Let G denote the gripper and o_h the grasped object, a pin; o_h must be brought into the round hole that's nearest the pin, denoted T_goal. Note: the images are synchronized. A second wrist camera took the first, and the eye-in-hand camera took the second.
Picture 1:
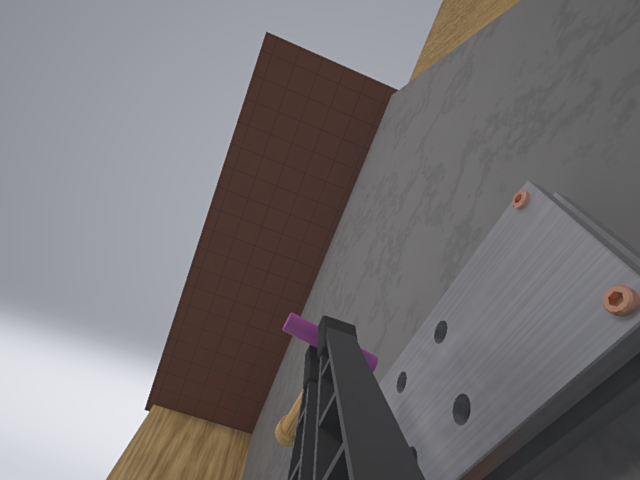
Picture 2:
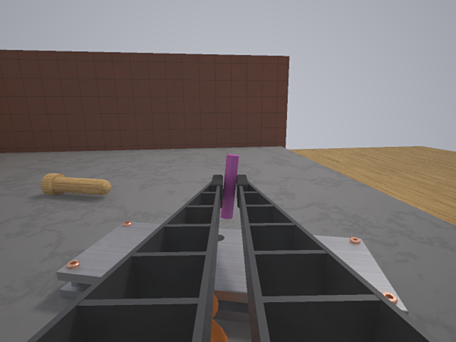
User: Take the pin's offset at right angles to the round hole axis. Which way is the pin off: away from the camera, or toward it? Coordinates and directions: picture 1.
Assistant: toward
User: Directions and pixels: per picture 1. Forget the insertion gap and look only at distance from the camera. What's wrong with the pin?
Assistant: Too close to the camera.
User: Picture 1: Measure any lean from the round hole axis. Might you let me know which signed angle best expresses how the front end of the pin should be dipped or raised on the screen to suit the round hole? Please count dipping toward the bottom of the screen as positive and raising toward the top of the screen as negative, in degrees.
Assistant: -8°
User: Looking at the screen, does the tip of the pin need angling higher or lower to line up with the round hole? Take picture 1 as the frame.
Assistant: Higher
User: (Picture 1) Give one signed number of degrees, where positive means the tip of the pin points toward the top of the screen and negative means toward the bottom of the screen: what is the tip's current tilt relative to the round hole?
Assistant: -8
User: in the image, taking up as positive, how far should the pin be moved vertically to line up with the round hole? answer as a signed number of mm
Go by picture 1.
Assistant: -3 mm
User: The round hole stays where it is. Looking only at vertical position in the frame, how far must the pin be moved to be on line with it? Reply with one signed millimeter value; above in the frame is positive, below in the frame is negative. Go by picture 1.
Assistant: -3 mm
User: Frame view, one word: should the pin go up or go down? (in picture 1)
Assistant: down
